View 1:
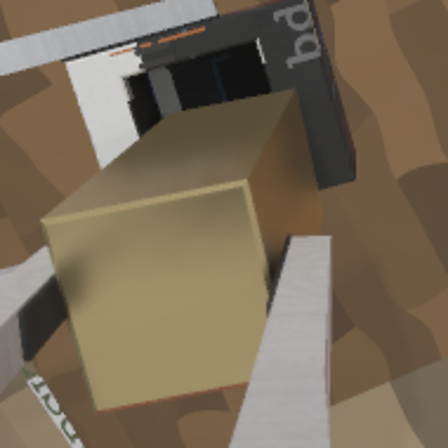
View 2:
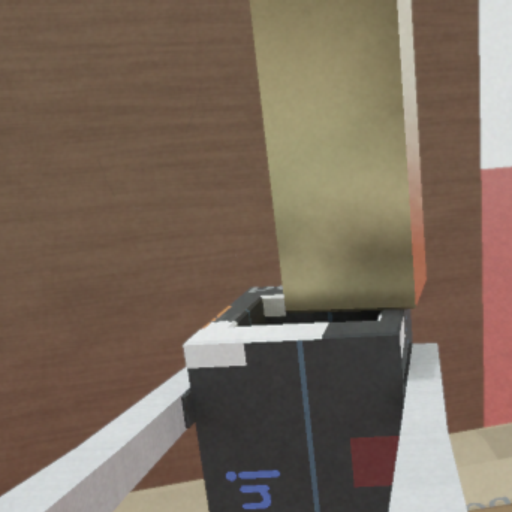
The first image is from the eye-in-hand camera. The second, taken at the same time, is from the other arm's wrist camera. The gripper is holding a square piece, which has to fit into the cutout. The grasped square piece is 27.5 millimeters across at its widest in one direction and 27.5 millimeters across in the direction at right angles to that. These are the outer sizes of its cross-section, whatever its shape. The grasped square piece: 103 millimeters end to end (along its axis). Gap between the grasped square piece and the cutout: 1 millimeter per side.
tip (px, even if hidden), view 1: (247, 163)
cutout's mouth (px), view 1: (209, 126)
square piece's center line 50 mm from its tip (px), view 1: (218, 213)
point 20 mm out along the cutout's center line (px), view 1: (198, 141)
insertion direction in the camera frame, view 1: [-0.03, -0.25, 0.97]
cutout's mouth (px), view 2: (314, 307)
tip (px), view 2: (361, 296)
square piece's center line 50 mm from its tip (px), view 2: (341, 60)
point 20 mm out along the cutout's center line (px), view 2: (305, 214)
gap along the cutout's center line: 0.6 mm
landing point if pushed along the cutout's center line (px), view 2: (361, 299)
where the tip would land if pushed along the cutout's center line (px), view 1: (247, 162)

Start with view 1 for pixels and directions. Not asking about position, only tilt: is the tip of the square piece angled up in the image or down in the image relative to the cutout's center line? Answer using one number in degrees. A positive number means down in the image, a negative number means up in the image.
0

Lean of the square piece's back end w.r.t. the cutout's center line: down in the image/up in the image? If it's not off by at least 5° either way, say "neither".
neither

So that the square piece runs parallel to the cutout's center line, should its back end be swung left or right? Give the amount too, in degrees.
right, 1°

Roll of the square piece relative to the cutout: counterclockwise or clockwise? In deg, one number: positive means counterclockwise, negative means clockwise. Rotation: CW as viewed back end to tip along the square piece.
-4

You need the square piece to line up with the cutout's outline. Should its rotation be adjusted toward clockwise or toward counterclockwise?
It should be adjusted toward counterclockwise.

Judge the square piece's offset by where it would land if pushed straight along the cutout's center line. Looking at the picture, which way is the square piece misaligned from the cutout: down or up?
Down

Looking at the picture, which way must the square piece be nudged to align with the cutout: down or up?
Up

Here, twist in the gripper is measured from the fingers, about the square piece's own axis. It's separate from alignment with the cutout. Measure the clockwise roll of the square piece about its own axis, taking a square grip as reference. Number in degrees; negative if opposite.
-9
